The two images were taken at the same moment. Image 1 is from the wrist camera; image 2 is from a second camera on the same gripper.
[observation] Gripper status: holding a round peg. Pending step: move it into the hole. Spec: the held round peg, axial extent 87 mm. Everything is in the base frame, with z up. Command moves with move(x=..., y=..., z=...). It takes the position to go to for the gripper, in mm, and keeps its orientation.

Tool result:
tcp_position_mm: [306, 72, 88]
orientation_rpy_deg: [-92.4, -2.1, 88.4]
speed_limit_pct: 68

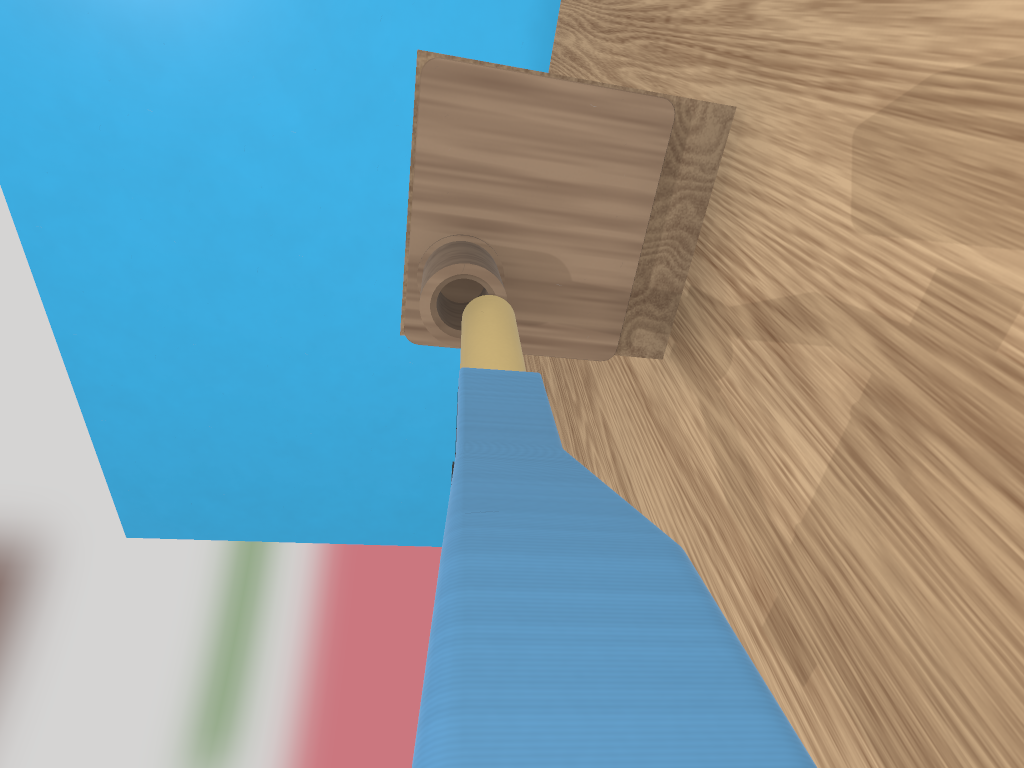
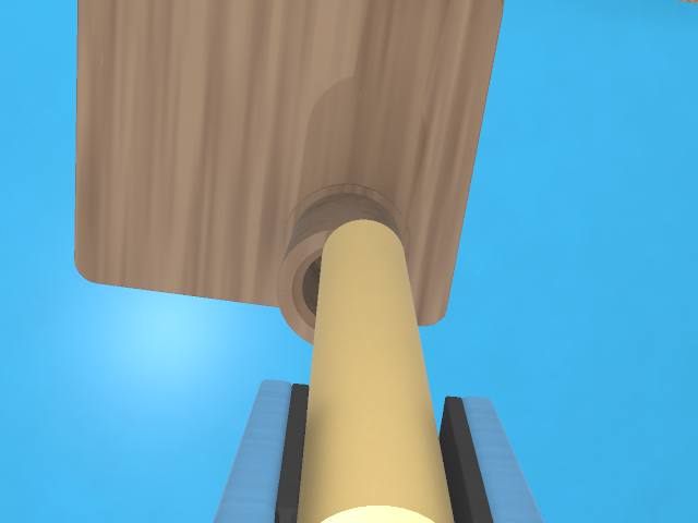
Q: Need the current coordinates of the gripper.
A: [306, 72, 88]
